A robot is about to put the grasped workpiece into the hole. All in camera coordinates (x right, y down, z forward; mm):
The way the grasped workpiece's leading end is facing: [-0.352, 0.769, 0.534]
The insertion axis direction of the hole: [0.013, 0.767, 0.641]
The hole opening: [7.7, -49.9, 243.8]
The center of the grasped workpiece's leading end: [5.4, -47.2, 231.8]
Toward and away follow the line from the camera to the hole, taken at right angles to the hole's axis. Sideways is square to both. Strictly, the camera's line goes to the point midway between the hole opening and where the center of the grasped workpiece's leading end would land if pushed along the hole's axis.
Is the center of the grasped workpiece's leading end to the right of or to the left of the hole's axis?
left
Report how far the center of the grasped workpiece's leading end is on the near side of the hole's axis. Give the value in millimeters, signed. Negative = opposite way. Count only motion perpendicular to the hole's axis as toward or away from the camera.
10.9
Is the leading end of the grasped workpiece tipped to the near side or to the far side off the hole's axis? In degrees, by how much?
near side, 6 degrees
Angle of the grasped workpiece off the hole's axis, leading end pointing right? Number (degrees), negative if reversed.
-21
